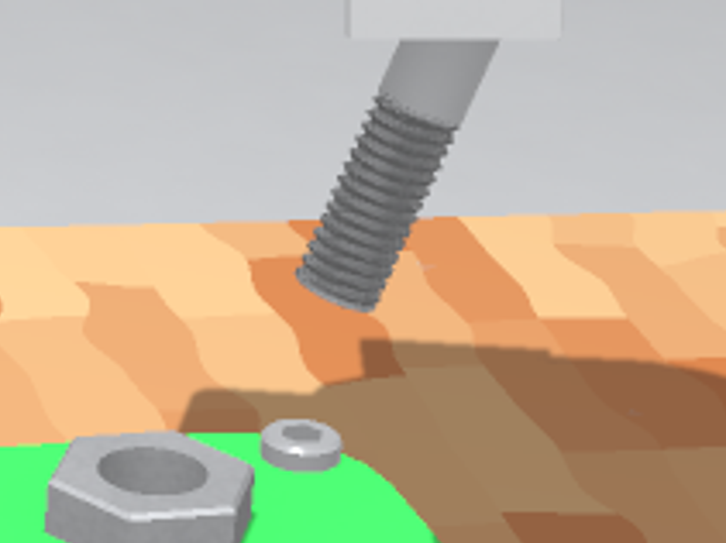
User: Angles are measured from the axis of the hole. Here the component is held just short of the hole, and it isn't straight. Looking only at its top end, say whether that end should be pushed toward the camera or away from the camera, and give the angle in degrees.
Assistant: Toward the camera, 7°

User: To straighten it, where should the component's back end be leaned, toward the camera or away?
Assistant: It should be leaned toward the camera.

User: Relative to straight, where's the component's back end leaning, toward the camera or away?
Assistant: It's leaning away from the camera.

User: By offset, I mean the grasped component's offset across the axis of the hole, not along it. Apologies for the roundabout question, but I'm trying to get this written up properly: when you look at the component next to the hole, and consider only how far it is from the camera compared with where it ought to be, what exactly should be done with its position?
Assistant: Move it closer to the camera

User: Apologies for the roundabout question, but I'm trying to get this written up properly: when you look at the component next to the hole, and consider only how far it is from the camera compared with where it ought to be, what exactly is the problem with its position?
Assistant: It's too far from the camera

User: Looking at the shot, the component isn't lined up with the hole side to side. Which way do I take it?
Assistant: Left

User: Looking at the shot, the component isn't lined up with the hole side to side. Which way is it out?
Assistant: Right

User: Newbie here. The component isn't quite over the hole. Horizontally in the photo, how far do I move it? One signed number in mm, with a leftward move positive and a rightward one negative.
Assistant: +13 mm

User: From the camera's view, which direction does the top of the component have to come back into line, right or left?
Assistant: Left

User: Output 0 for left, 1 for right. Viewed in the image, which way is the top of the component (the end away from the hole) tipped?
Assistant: 1
